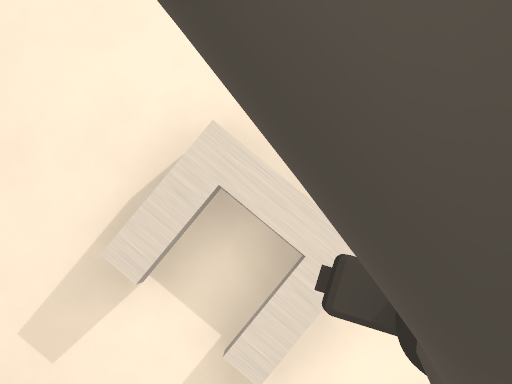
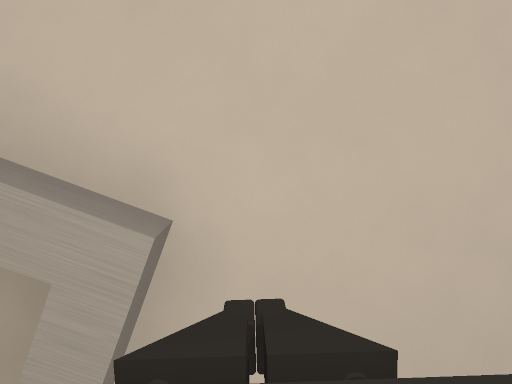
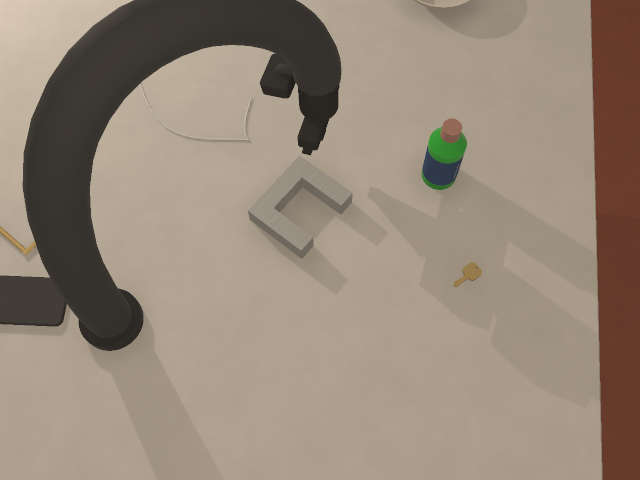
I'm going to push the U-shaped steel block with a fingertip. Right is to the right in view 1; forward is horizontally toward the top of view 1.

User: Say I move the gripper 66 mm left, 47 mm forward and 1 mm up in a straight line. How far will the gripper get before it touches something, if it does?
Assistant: All the way
